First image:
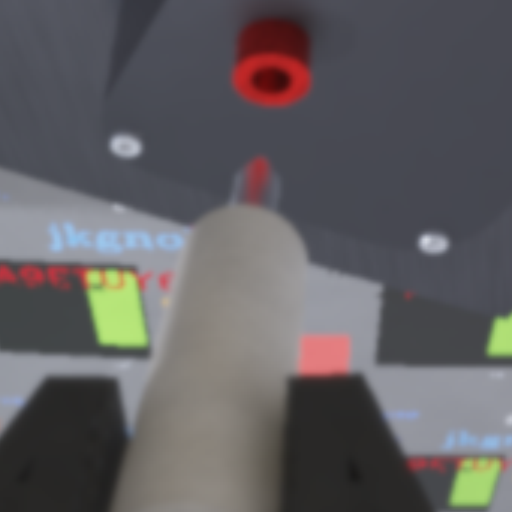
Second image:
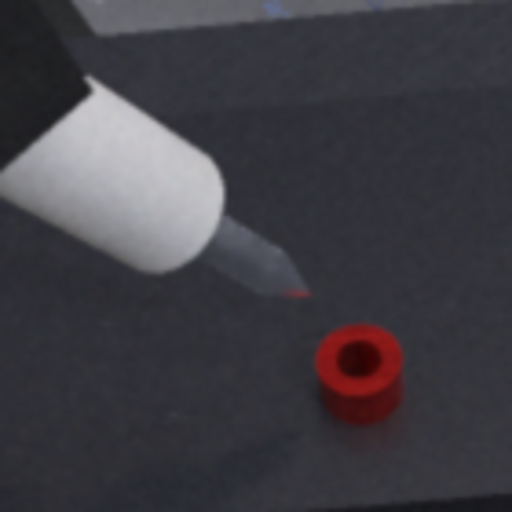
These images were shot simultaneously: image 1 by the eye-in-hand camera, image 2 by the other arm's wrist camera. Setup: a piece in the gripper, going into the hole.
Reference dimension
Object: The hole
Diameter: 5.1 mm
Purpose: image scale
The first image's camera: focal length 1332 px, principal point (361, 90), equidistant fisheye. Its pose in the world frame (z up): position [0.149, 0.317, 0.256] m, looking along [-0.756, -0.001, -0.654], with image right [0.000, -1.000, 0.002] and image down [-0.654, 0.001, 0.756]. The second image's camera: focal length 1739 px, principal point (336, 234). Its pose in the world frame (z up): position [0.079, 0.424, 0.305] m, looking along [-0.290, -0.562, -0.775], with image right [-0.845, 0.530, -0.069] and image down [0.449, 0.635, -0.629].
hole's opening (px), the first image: (271, 80)
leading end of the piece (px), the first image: (261, 158)
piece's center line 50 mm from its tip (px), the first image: (218, 409)
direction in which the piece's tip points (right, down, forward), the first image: [0.00, -0.33, 0.94]
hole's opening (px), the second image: (358, 359)
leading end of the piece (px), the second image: (306, 293)
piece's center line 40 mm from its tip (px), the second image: (66, 148)
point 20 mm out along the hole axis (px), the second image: (347, 244)
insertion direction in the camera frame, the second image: [0.07, 0.63, 0.77]
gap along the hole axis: 16 mm
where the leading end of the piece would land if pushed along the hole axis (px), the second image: (318, 383)
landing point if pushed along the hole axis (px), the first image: (268, 50)
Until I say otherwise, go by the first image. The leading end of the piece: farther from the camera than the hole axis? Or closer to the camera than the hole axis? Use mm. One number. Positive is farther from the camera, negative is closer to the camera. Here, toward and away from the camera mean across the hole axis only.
-5
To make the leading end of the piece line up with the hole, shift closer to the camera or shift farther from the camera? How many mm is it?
farther, 5 mm
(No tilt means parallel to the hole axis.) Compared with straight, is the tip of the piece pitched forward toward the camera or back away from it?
The tip is pitched back away from the camera.
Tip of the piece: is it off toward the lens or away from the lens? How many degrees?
Away from the lens, 30°
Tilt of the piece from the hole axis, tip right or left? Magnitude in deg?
right, 3°
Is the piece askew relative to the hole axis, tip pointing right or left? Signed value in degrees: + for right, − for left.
3
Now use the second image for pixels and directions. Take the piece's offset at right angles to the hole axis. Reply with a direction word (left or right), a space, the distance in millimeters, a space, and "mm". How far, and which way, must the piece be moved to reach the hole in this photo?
right 5 mm
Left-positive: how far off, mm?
5 mm
